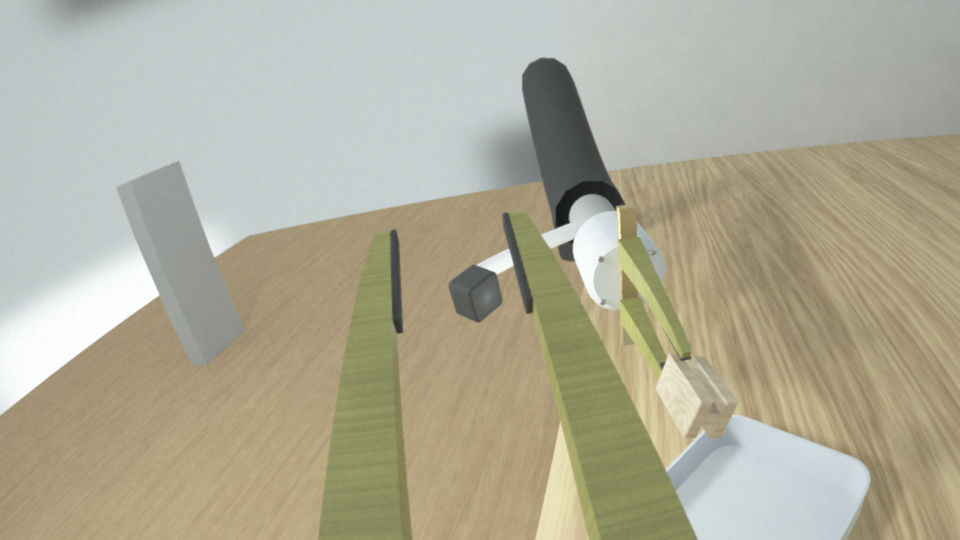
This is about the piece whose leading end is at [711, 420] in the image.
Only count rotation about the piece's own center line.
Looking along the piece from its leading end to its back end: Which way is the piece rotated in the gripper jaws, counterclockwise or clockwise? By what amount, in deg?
18° clockwise
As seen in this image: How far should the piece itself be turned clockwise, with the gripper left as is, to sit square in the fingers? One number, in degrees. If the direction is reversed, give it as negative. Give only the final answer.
-18
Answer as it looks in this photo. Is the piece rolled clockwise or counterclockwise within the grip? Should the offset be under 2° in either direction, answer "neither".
clockwise
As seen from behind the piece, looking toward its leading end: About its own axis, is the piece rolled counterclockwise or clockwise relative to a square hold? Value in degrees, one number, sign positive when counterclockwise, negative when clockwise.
18
